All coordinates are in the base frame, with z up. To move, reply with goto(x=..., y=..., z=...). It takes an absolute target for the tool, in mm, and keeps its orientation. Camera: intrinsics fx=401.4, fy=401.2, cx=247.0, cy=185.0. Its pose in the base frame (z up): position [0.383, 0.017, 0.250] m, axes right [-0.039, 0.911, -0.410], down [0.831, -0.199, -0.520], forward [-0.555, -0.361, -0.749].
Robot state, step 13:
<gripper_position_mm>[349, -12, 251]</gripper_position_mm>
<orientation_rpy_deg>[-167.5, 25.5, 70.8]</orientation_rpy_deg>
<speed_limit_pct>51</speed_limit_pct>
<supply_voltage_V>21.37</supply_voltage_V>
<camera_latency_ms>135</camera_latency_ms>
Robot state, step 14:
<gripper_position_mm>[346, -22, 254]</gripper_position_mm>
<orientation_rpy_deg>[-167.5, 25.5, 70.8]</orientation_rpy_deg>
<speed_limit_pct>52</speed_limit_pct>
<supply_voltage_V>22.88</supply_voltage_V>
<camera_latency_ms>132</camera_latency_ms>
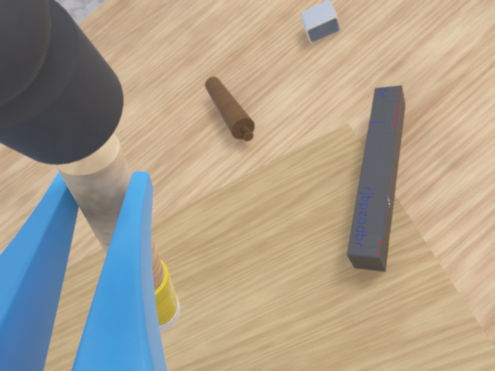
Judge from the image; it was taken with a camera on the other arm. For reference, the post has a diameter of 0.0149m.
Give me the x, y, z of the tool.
[346, -22, 254]
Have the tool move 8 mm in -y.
goto(x=346, y=-30, z=254)
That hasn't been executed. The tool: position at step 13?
[349, -12, 251]
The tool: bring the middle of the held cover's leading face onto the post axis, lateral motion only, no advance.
goto(x=343, y=-24, z=254)
